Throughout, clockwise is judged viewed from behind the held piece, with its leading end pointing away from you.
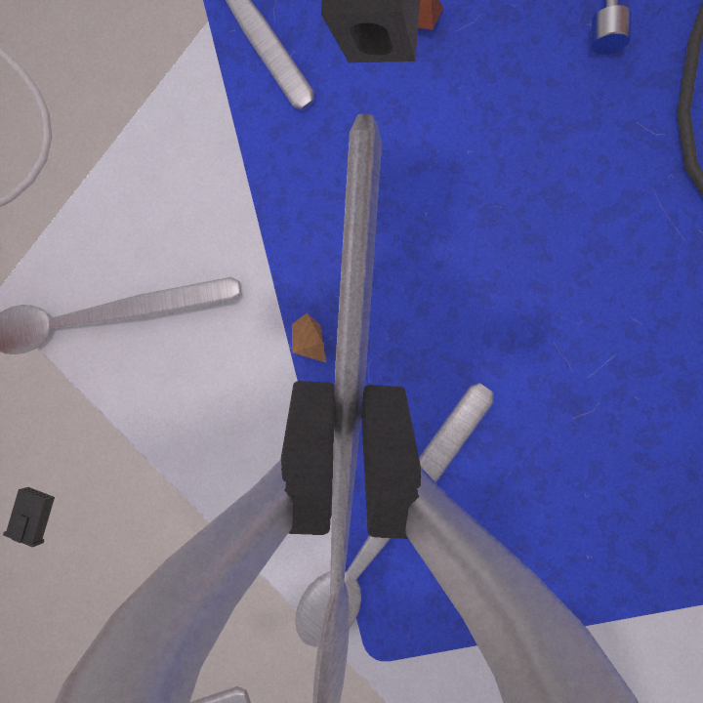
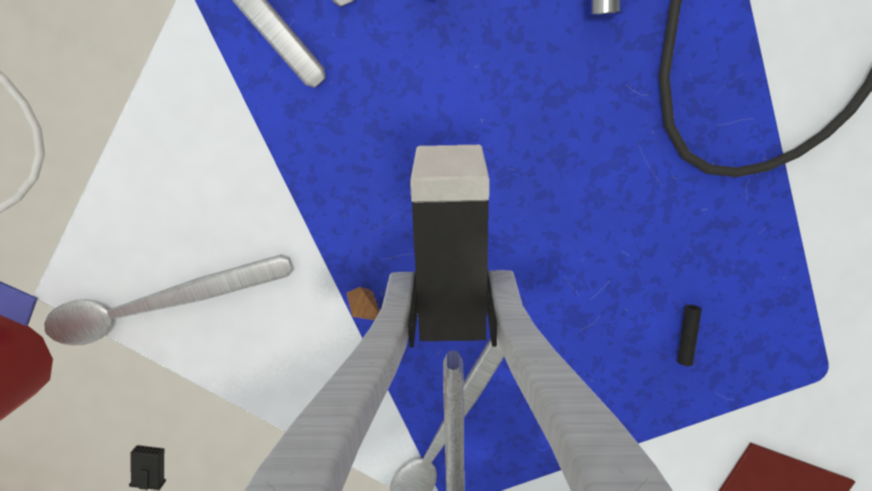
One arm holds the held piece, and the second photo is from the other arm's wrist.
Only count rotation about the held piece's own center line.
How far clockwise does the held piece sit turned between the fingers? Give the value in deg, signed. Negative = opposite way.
-15
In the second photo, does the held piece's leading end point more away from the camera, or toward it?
toward
